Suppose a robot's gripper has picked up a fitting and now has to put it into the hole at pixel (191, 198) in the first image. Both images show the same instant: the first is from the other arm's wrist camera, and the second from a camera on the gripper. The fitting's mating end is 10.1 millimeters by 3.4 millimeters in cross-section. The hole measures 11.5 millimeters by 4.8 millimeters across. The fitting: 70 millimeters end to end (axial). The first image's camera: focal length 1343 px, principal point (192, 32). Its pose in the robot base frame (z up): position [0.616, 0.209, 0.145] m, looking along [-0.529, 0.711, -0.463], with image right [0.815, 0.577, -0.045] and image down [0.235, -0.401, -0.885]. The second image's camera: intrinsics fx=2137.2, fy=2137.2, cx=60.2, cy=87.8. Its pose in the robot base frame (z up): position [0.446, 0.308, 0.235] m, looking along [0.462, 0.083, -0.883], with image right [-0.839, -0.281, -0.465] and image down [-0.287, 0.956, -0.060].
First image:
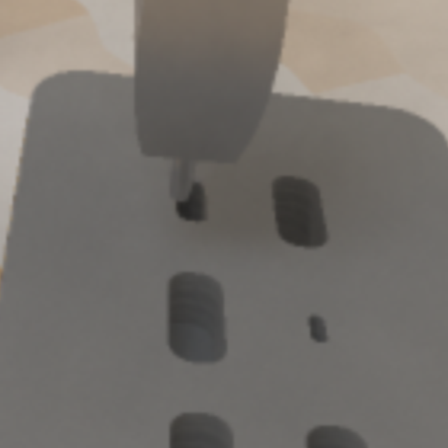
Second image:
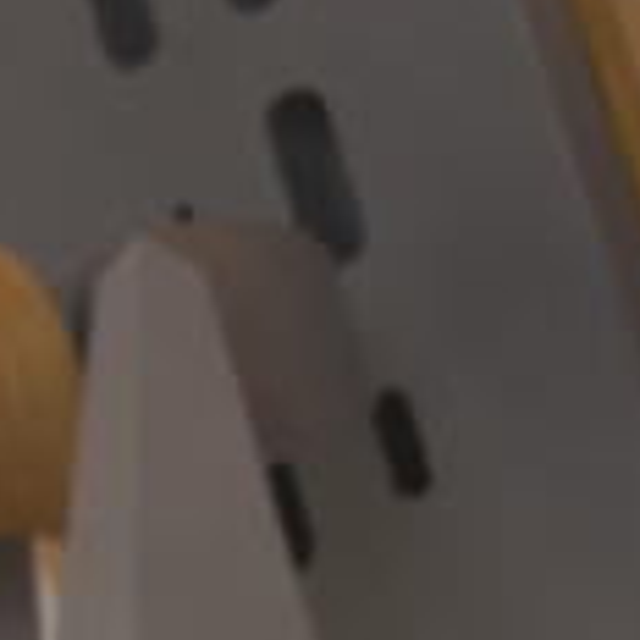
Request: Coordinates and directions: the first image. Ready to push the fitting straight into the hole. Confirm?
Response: Not yet. Move the fitting 2.5 mm right and 11.6 mm away from the camera. Then push it straight in.
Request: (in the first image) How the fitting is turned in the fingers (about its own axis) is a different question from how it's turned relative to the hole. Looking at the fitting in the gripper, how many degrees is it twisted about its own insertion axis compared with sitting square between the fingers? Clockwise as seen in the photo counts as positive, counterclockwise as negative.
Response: 23°
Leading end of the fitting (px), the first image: (177, 185)
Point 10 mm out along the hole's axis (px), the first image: (201, 146)
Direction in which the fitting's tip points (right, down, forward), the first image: [-0.14, 0.88, 0.46]
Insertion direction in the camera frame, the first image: [-0.15, 0.88, 0.45]
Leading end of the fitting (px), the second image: (348, 337)
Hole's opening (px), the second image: (399, 443)
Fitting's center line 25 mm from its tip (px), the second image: (209, 361)
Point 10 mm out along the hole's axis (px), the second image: (349, 457)
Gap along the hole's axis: 9.7 mm
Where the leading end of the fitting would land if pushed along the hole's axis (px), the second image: (396, 328)
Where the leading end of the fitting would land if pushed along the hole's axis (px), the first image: (168, 237)
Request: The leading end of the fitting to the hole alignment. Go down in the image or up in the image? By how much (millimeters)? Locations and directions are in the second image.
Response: 11.5 mm down
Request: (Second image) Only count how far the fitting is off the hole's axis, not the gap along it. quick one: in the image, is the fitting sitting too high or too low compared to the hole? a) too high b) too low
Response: a
